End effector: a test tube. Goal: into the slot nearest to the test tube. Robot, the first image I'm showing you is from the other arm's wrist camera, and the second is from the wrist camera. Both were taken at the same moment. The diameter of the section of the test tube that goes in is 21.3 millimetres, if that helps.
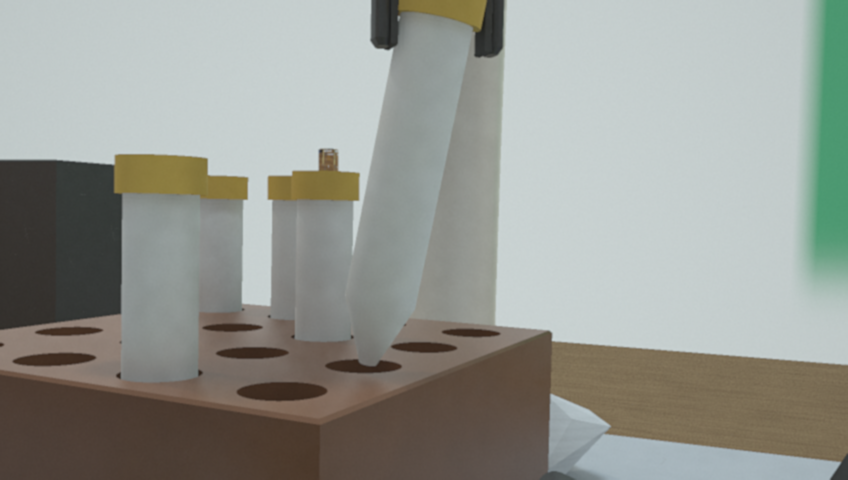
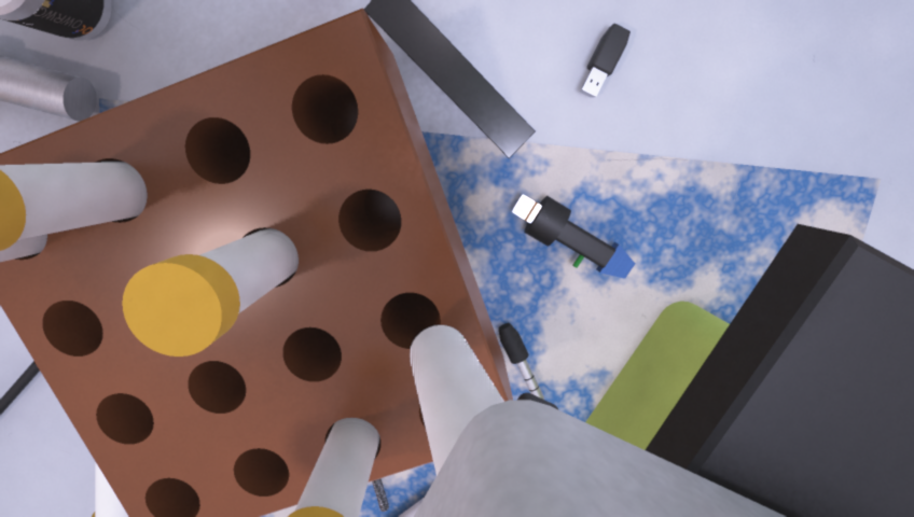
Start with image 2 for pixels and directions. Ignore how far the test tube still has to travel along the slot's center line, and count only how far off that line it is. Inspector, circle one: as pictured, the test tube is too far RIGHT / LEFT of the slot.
Right

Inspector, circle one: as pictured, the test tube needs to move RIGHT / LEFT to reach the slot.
Left

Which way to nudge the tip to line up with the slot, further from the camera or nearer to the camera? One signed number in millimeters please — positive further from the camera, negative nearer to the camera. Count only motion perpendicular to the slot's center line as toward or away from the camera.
-3.9

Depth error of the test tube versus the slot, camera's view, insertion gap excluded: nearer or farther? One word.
farther

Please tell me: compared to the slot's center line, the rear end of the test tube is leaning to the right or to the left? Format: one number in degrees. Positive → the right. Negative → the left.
+9

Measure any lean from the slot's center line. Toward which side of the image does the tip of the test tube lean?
Left

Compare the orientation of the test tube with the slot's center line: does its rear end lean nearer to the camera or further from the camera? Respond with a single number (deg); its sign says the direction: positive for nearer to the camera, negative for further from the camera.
+6

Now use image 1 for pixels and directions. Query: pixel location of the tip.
(367, 363)

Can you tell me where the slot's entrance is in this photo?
(363, 365)

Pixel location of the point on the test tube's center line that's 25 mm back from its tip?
(383, 282)

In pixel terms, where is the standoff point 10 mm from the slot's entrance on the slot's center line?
(364, 334)

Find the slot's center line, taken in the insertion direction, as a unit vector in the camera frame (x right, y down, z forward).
[-0.02, 1.00, 0.04]

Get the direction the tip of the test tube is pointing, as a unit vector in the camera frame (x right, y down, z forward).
[-0.20, 0.97, 0.12]

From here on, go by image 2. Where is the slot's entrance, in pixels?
(410, 321)

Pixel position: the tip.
(432, 337)

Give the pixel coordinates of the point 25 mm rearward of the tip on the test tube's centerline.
(441, 359)

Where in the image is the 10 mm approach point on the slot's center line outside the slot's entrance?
(408, 330)

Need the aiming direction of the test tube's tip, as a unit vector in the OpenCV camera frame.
[-0.18, -0.15, 0.97]

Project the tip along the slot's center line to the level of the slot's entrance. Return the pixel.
(432, 334)

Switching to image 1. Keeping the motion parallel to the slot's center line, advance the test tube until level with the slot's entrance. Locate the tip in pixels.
(367, 372)

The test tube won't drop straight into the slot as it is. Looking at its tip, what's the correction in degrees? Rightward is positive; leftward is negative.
+10°

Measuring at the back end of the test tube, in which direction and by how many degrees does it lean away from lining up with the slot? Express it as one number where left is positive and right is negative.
-10°

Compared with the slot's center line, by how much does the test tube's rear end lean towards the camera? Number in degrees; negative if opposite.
+5

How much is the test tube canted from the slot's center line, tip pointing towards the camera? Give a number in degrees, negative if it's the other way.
-5
